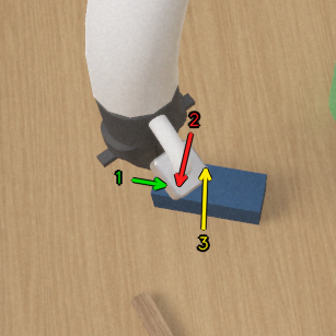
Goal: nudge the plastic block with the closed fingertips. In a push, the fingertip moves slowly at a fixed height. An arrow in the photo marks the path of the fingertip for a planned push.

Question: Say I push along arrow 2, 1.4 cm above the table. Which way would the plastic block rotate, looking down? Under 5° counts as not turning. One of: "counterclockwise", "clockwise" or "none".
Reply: counterclockwise
